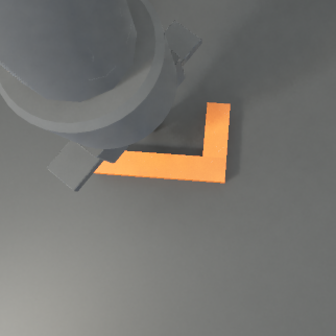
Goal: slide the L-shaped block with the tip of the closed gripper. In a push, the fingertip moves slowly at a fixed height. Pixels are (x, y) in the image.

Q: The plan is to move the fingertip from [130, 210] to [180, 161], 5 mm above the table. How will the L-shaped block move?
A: It slides along with almost no turn.
